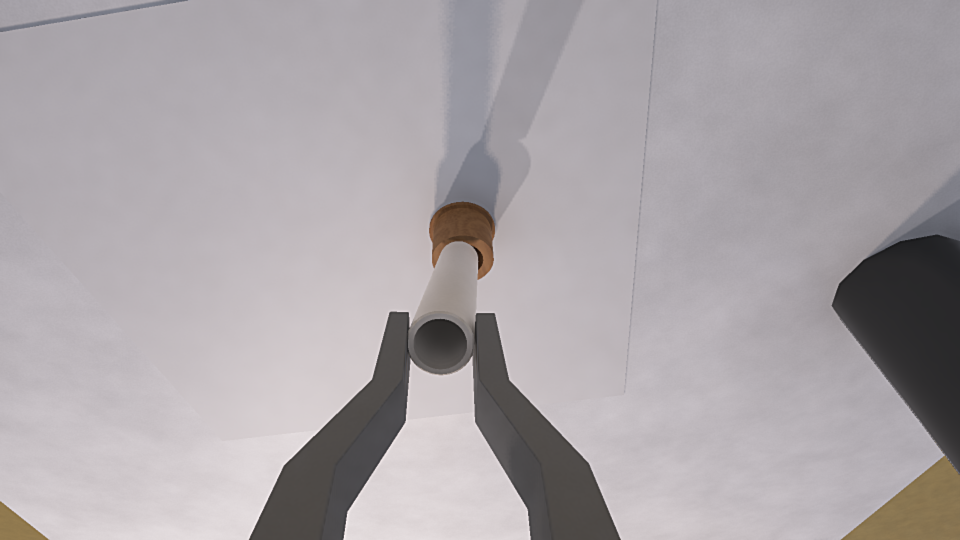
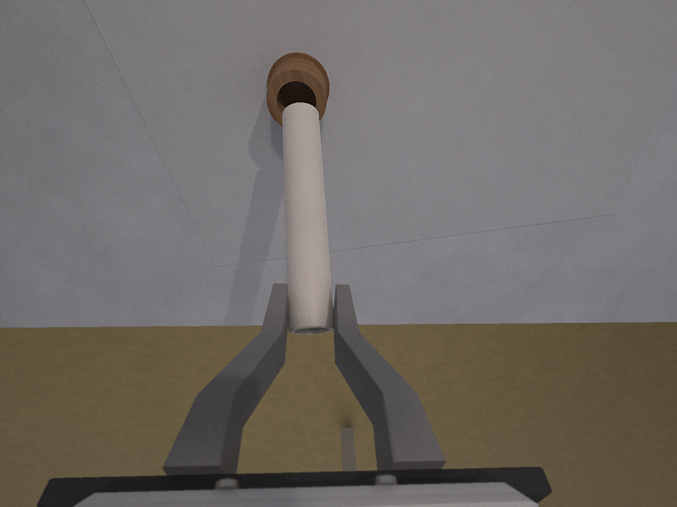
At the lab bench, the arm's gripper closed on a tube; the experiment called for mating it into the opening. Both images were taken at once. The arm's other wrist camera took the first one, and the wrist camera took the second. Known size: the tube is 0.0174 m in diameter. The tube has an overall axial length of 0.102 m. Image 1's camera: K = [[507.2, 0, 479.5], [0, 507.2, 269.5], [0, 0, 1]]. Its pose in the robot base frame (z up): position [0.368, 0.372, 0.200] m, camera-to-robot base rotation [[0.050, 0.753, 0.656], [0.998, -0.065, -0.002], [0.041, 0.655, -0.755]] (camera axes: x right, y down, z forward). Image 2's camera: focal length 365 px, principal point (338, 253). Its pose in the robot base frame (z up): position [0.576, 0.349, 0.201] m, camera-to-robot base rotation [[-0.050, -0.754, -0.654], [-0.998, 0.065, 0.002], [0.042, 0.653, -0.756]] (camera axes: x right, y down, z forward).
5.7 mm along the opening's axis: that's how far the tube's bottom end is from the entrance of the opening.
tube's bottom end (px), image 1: (458, 260)
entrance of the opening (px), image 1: (462, 260)
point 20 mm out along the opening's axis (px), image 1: (463, 289)
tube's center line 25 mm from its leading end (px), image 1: (455, 273)
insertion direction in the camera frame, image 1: [-0.04, -0.65, 0.75]
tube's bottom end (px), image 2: (300, 116)
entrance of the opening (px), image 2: (296, 102)
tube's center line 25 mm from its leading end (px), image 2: (302, 160)
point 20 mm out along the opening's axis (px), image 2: (294, 117)
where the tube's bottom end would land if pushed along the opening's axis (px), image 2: (301, 111)
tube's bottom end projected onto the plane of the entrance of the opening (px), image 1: (458, 252)
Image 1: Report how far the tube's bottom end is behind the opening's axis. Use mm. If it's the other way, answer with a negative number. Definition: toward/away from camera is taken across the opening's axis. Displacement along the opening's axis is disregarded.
-4.7
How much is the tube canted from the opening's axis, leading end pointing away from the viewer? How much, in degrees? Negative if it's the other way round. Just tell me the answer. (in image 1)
27.9
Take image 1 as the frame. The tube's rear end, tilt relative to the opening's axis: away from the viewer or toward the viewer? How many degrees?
27.9 degrees toward
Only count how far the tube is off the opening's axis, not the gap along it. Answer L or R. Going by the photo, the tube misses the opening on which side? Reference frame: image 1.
L
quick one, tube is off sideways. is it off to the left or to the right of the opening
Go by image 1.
to the left
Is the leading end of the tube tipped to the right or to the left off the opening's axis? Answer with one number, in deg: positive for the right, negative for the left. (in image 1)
2.6
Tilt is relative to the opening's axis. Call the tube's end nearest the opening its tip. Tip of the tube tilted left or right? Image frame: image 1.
Right
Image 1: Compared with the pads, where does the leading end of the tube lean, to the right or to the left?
right
